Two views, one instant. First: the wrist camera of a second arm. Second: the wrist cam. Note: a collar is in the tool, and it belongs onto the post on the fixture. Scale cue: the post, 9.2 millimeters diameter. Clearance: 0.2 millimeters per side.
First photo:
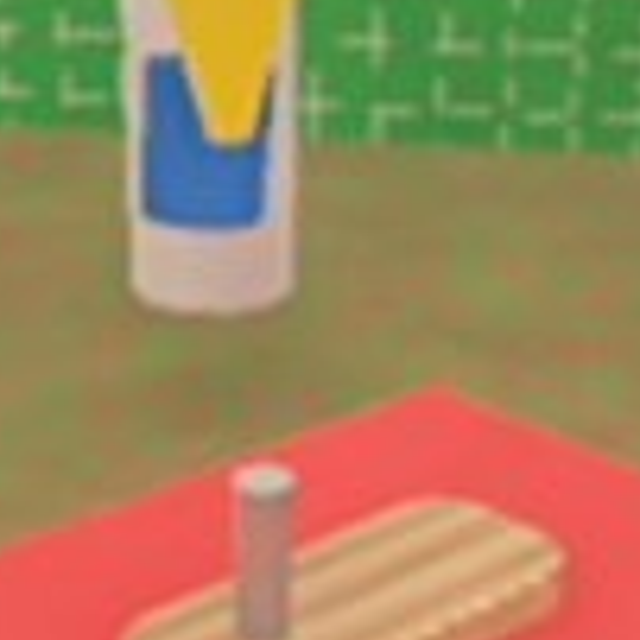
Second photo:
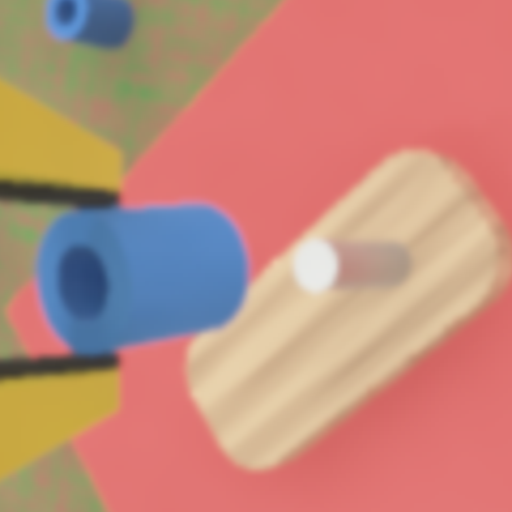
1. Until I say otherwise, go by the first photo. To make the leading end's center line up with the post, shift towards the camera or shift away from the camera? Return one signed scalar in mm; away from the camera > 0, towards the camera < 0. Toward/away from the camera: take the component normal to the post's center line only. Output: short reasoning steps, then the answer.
The first photo: leading end at (201,216), post at (263,479)
The second photo: leading end at (202,267), post at (315,265)
Let g be the gap along the axis, d the offset away from the first photo's camera, and s the offset to the right in the first photo
s ≈ -9.0 mm
In the first photo it looks 37.5 mm out along the axis: 0.89 g + 0.45 d + 0.01 s = 37.5
In the second photo it looks -0.2 mm across the axis (down is positive): 1.0 d - 0.08 s = -0.2
Solving: g = 42.7 mm, d = -0.9 mm
Final answer: 0.9
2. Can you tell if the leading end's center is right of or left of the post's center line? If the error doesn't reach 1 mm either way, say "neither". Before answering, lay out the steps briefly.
Leading end at (201,216), post at (263,479)
Gap along the axis ≈ 42.5 mm
Pushed straight on, it lands at (205,482)
Its miss has a component of 58.7 px left
Scale that way ≈ 6.49 px/mm
Offset = 58.7 / 6.49 = 9.0 mm
Final answer: Left
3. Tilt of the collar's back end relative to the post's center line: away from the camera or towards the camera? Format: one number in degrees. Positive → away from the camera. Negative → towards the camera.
5
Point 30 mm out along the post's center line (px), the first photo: (264,295)
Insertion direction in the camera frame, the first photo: [0.01, 0.88, 0.47]
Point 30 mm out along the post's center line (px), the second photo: (208,268)
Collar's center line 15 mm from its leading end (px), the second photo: (121,278)
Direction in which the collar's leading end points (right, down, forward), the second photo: [0.62, -0.10, 0.78]
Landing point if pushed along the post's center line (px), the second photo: (359,263)
